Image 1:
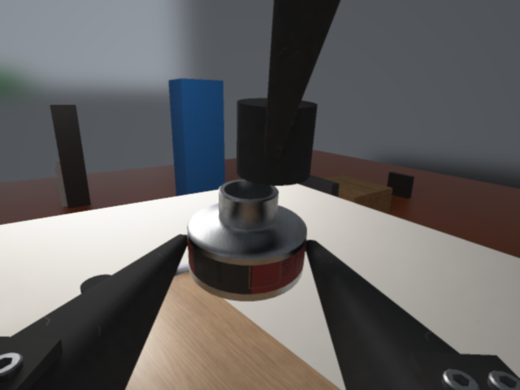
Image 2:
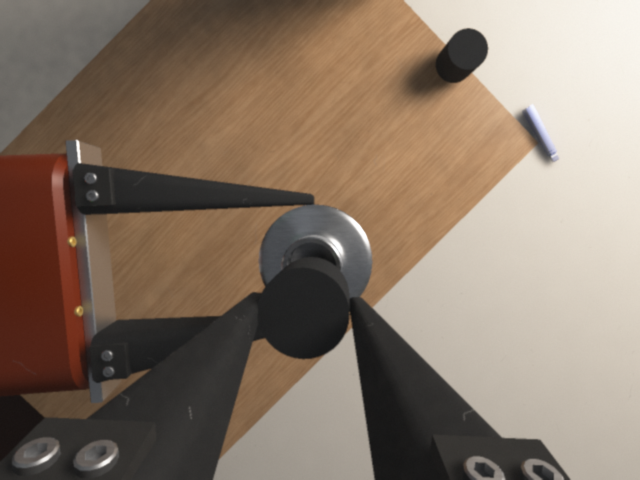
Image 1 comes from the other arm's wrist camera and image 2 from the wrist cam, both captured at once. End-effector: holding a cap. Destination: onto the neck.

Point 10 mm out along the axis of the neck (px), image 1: (249, 169)
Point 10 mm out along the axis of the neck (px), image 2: (309, 271)
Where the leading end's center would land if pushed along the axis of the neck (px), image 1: (271, 190)
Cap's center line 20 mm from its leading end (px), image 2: (306, 305)
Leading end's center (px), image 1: (272, 172)
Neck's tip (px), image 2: (311, 267)
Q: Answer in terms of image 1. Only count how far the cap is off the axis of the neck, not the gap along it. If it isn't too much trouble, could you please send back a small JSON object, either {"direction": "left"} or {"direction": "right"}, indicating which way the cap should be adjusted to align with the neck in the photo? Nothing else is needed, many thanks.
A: {"direction": "left"}
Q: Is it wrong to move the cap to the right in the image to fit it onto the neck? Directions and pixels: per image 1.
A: Yes
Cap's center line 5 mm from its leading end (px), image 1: (273, 162)
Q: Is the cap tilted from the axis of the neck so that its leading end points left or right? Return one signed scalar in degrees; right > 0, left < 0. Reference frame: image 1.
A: 0
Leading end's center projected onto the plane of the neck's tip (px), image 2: (312, 290)
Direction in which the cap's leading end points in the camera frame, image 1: [-0.04, 0.92, 0.39]
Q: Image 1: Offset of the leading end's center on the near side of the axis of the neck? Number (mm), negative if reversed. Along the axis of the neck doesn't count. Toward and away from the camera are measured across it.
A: -0.5
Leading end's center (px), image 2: (311, 294)
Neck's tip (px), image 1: (248, 189)
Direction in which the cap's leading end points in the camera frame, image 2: [0.08, -0.07, 0.99]
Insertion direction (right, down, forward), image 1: [-0.04, 0.92, 0.39]
